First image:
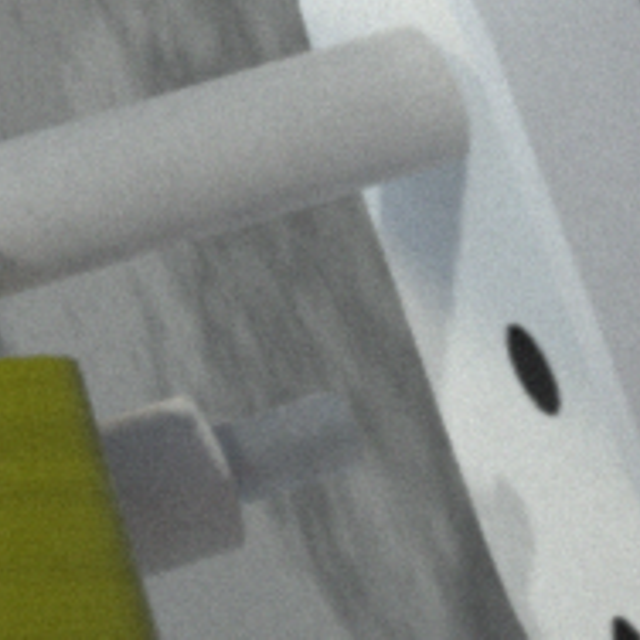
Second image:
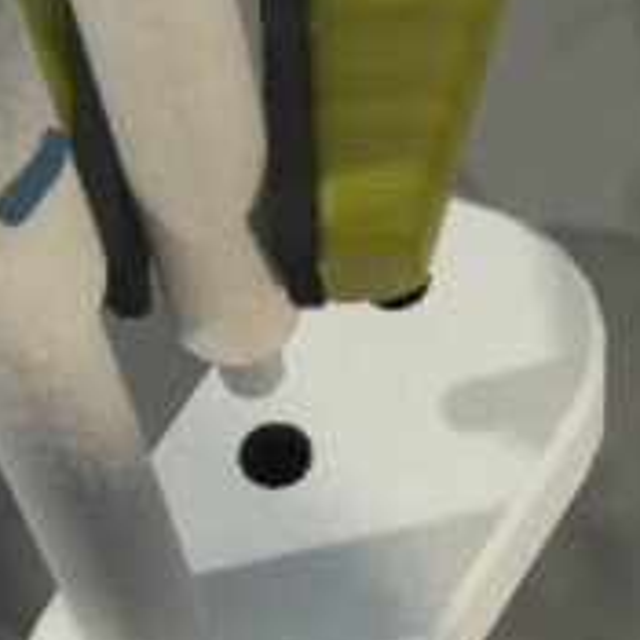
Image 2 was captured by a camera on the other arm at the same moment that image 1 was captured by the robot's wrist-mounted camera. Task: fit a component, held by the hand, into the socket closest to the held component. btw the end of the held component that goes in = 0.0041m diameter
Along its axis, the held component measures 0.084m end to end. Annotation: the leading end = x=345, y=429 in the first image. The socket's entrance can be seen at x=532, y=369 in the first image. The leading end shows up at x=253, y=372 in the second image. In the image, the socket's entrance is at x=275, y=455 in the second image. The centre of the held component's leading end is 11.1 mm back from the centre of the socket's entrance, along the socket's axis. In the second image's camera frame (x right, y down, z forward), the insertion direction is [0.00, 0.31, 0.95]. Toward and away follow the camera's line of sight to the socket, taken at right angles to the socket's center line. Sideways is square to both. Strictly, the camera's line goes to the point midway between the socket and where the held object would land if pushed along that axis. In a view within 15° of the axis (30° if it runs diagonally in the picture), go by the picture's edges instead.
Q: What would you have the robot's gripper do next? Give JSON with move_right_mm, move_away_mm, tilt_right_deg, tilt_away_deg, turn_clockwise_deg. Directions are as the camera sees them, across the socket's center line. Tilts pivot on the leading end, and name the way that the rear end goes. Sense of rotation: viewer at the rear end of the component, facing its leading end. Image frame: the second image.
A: {"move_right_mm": 0.1, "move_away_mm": -0.1, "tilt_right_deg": 0, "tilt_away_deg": 0, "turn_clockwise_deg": 0}
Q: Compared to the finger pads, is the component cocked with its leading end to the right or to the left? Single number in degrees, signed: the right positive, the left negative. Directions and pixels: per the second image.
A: 0
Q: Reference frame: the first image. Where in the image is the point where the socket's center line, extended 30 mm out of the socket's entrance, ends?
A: x=18, y=529
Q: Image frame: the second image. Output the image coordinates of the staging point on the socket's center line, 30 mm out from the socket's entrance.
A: x=211, y=207
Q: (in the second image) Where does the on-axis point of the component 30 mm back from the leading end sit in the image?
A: x=178, y=87
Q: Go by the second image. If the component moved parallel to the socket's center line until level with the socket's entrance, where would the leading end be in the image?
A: x=274, y=453
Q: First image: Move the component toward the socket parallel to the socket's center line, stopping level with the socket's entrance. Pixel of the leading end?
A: x=533, y=370
